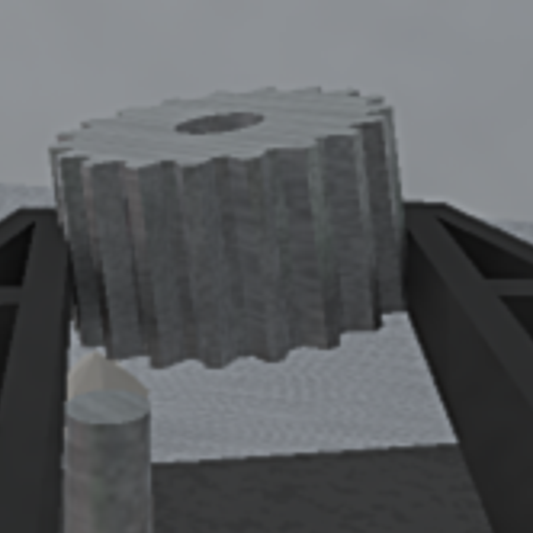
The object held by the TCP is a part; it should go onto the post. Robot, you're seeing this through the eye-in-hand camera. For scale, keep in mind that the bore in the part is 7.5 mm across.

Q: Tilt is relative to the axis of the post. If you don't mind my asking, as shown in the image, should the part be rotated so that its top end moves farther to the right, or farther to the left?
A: Its top end should move 7° farther to the right.
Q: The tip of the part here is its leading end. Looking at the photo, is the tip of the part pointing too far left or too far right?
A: It's pointing too far right.
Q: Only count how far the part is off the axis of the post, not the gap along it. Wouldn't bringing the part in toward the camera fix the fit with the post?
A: No
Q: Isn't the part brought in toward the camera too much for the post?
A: Yes
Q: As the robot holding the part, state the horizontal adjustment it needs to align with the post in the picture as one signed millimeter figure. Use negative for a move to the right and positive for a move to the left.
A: +11.1 mm
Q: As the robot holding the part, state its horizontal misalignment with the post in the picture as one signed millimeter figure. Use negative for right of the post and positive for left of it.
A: -11.1 mm
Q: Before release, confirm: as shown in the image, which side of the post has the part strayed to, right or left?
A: Right
